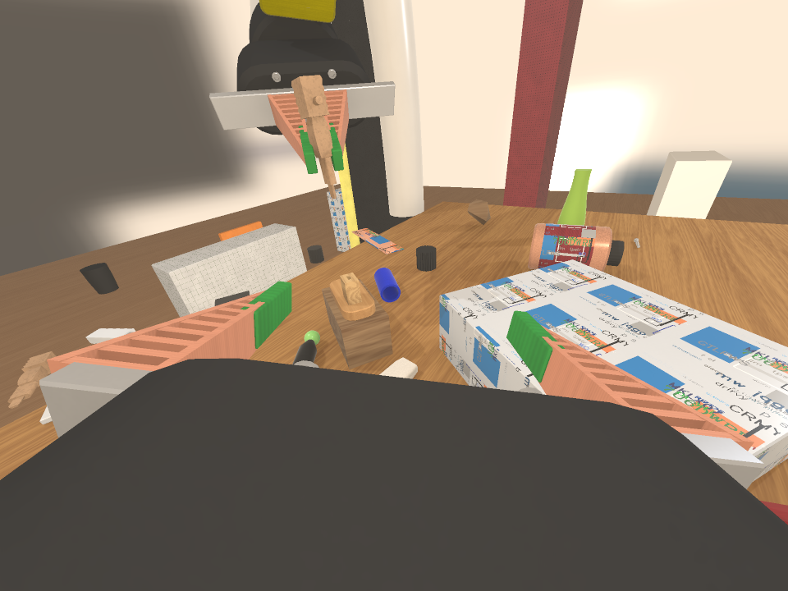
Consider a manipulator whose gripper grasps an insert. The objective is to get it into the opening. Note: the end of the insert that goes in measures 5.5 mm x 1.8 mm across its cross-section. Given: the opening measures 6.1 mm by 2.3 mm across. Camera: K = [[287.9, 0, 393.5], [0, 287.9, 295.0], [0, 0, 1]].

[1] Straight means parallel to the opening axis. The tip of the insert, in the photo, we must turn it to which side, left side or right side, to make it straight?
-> left

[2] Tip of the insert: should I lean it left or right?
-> Left.
